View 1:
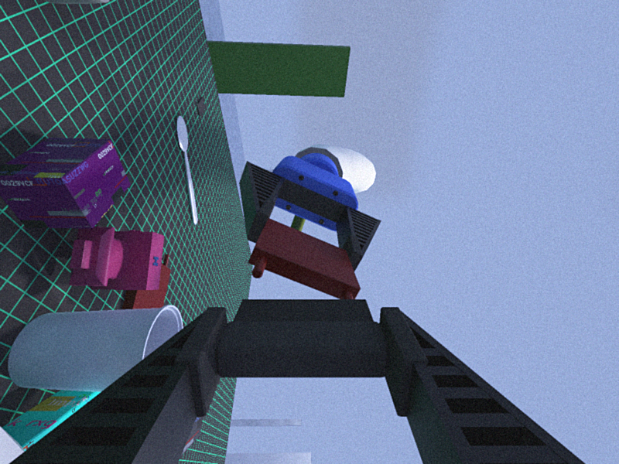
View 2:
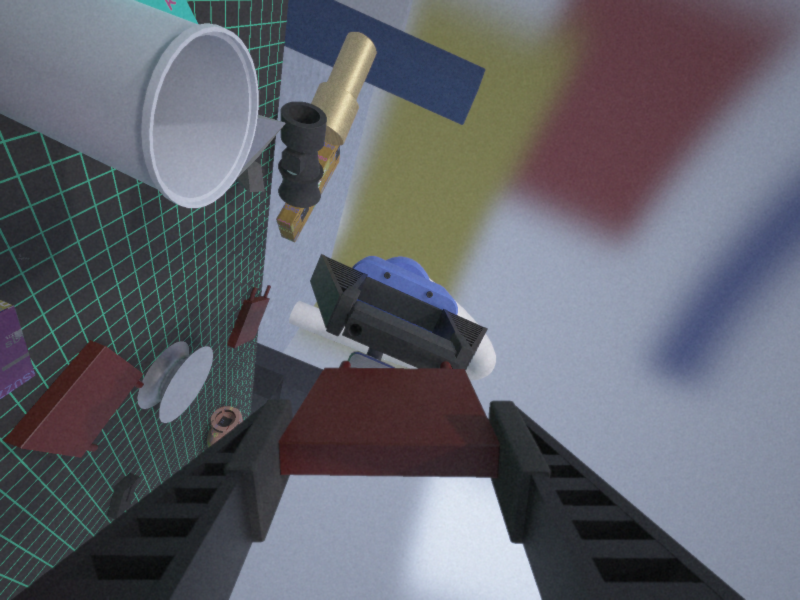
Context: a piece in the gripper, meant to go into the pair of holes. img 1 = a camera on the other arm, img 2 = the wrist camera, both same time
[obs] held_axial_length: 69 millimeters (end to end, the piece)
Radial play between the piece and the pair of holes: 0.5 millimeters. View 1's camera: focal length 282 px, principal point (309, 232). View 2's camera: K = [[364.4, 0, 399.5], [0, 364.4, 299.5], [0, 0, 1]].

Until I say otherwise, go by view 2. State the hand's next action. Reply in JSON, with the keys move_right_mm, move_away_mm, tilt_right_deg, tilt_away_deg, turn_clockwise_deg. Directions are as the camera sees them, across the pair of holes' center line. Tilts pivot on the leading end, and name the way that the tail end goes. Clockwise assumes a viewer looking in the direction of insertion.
{"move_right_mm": 2.4, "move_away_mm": -6.7, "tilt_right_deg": 1, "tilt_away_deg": 0, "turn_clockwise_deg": 24}
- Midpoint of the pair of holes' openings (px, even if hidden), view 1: (304, 308)
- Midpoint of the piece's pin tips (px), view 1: (305, 293)
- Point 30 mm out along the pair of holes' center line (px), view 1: (305, 276)
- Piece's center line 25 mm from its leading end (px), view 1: (305, 268)
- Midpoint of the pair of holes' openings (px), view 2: (401, 350)
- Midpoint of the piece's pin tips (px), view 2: (395, 365)
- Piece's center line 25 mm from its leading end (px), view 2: (393, 388)
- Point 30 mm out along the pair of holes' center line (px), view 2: (401, 376)
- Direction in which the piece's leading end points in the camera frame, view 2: [0.01, -0.16, 0.99]
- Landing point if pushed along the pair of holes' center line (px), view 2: (395, 365)
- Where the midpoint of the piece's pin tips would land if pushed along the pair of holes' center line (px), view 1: (305, 293)
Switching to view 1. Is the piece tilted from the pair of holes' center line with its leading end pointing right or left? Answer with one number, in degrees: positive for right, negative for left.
+1
